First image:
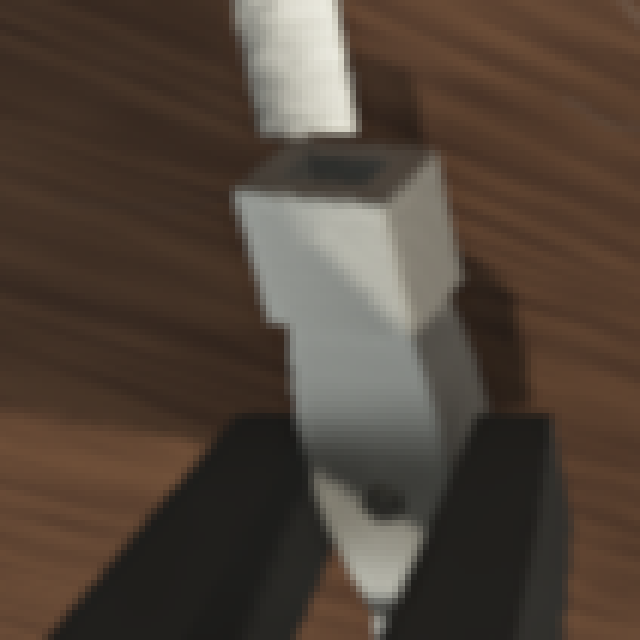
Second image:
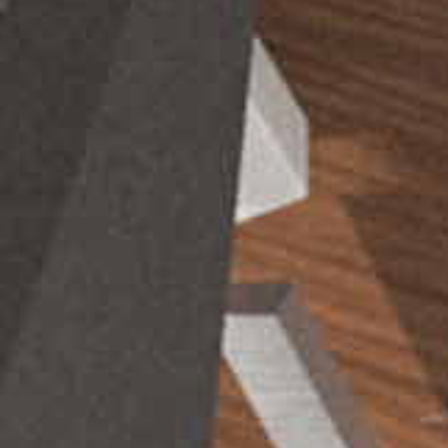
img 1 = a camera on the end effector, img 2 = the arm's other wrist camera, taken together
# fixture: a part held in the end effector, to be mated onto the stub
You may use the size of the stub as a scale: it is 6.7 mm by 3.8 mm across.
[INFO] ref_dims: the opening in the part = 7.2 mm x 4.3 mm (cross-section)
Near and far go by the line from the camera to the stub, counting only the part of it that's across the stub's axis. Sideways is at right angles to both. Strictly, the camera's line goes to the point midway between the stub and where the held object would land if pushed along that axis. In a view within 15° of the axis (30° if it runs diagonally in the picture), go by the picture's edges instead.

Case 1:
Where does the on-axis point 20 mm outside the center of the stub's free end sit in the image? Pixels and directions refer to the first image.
(348, 342)
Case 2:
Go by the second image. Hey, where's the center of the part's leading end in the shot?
(235, 185)
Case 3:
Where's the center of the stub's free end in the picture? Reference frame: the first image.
(309, 121)
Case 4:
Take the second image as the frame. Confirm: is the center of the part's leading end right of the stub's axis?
yes
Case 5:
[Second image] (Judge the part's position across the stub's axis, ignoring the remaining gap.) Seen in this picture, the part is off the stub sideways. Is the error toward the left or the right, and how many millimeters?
Toward the right, 3.2 mm
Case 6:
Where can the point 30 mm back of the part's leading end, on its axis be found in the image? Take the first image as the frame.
(407, 471)
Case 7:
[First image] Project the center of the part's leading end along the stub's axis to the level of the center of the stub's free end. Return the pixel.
(322, 87)
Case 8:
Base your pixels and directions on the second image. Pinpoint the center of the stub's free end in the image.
(247, 297)
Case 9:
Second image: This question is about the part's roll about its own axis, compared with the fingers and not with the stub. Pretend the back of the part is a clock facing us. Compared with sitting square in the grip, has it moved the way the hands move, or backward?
It has moved backward, 11°.
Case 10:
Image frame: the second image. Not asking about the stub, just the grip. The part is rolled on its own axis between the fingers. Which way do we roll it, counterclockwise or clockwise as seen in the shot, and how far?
Clockwise, 11°
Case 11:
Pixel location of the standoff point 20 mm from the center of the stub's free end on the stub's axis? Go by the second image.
(150, 115)
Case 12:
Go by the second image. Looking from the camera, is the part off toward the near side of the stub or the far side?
Far side
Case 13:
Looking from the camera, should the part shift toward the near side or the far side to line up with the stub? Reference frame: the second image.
Near side
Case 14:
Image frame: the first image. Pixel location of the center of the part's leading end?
(336, 169)
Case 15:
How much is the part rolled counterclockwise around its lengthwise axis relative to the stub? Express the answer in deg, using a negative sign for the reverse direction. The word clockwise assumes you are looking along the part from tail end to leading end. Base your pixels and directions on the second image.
23
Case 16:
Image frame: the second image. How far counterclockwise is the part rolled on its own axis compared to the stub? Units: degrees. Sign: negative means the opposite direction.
23
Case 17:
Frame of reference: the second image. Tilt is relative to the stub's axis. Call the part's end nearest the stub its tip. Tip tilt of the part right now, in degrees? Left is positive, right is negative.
-4°
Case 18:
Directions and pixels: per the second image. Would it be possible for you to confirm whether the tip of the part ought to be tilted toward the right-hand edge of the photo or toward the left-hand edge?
It ought to be tilted toward the left-hand edge.
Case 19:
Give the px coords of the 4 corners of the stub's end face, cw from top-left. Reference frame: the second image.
(221, 281), (293, 280), (275, 315), (202, 315)
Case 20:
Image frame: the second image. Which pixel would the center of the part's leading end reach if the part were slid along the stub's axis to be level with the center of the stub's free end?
(267, 248)
